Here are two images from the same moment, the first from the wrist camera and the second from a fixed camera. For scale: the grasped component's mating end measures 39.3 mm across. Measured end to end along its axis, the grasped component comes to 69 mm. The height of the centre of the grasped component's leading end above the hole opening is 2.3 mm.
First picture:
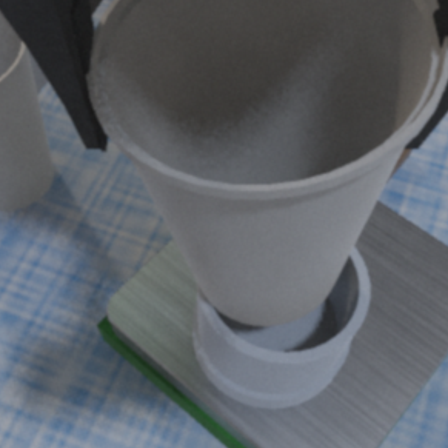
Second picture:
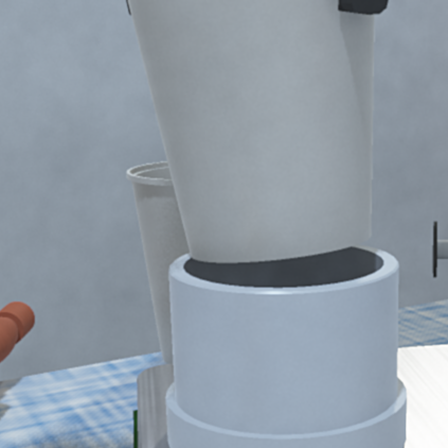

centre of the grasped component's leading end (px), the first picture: [265, 261]
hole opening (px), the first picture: [283, 281]
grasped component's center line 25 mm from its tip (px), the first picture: [265, 207]
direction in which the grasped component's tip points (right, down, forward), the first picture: [0.11, 0.38, 0.92]
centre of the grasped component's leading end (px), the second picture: [280, 244]
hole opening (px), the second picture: [283, 262]
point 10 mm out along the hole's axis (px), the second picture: [282, 215]
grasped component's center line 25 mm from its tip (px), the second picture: [267, 128]
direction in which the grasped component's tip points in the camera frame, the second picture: [0.11, 0.98, 0.17]
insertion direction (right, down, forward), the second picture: [0.02, 0.97, 0.24]
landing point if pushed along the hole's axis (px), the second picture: [281, 255]
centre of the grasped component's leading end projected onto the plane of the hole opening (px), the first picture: [265, 265]
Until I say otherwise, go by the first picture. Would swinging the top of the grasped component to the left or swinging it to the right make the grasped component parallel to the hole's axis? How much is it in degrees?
6.0° right
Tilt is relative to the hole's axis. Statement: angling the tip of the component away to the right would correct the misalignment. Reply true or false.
false
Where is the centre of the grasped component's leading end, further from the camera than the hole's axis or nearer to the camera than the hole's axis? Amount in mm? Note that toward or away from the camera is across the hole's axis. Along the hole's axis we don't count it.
3.7 mm further
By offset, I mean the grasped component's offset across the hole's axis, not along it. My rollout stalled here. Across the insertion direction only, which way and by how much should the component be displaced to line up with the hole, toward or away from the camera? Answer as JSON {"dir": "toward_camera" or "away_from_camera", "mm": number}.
{"dir": "toward_camera", "mm": 3.7}
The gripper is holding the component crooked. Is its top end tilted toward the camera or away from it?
toward
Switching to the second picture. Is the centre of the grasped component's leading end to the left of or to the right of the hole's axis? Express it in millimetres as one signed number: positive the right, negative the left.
-0.5
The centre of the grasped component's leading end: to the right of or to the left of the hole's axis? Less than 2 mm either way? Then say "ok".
ok
